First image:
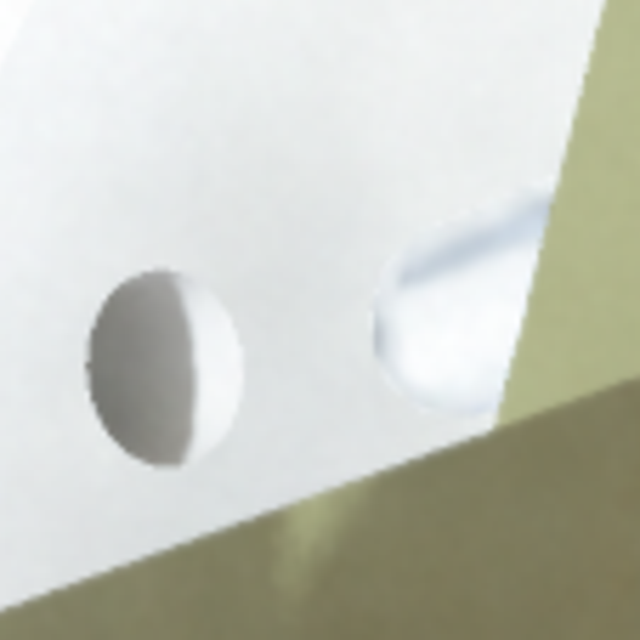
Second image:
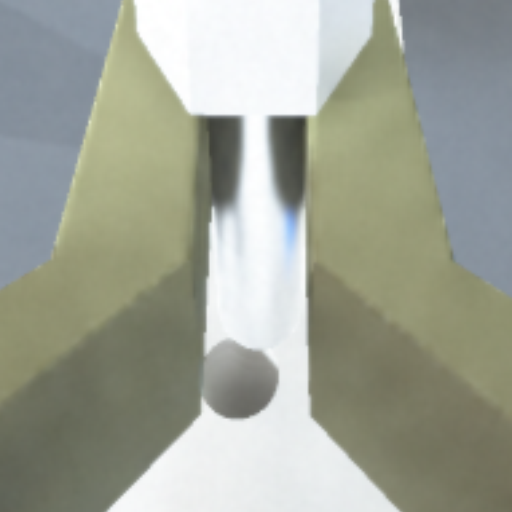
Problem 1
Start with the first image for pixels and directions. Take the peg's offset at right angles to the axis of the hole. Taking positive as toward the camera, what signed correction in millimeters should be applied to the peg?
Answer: +2.2 mm
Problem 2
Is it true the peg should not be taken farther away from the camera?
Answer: Yes
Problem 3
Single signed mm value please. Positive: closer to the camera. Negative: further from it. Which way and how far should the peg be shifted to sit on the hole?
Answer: 2.2
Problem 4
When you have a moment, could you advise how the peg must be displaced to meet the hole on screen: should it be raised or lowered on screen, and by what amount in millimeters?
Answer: Raised, 2.1 mm
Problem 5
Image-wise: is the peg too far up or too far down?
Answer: Too far down
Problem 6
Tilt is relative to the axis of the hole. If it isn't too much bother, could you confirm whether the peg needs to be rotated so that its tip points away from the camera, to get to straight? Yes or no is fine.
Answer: Yes
